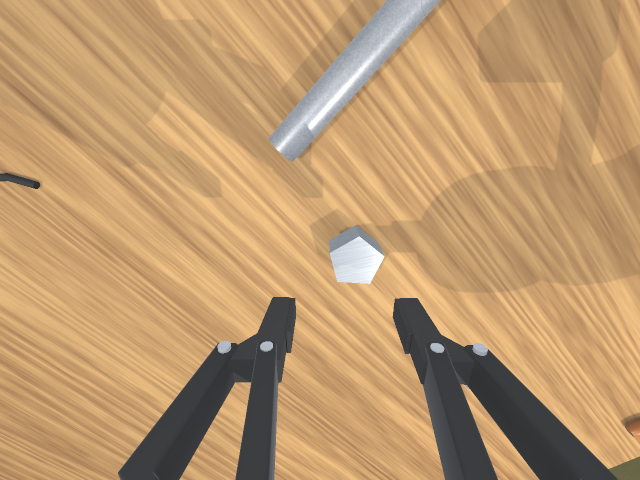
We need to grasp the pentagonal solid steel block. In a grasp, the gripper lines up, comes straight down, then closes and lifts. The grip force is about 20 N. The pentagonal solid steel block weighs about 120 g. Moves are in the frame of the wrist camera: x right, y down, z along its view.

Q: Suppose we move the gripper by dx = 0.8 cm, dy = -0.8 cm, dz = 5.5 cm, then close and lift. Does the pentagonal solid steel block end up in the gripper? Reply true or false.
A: true

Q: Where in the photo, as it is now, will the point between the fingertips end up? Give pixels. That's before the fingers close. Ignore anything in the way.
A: (350, 276)
